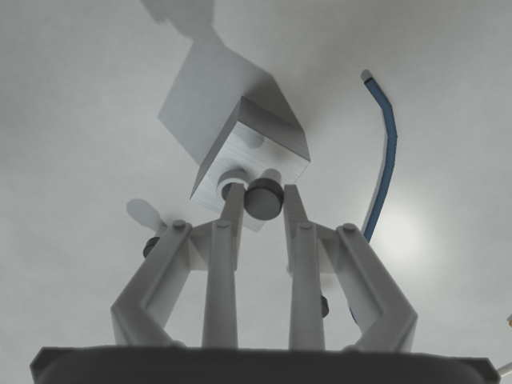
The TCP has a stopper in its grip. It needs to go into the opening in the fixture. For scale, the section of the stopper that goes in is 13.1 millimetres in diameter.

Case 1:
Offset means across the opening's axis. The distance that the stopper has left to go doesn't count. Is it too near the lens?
Yes
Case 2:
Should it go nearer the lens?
No
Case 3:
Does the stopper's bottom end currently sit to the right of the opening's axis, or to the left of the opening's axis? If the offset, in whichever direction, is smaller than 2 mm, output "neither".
Right
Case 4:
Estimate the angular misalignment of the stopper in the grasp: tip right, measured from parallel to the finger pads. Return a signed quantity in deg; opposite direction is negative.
+10
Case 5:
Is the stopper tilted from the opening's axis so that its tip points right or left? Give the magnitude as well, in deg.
10° right
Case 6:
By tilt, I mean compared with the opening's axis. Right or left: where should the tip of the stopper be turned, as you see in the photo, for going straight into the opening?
left
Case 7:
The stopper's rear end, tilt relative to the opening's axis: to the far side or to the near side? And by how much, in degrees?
0°
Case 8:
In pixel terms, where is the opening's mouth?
[233, 193]
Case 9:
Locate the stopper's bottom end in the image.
[271, 177]
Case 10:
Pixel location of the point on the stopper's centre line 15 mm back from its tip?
[266, 192]
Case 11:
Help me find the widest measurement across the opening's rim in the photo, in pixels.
26
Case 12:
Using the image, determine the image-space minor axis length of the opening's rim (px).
22
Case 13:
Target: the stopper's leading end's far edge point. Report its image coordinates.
[270, 186]
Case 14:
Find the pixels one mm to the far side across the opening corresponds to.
1.6
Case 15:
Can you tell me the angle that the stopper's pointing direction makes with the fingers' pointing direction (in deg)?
12
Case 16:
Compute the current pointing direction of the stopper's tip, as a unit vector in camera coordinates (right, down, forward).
[0.20, -0.48, 0.85]
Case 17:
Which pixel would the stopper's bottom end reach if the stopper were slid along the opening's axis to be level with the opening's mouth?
[271, 171]
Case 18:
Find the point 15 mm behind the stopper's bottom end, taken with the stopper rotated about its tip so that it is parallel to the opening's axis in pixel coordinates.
[272, 193]
